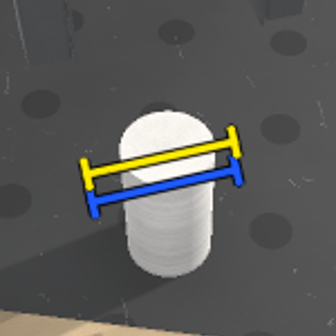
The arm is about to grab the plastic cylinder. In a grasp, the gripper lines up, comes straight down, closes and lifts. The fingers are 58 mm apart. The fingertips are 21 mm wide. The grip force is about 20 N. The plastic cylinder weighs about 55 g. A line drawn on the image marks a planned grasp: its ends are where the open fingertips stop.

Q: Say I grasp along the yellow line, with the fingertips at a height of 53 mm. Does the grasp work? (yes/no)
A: yes
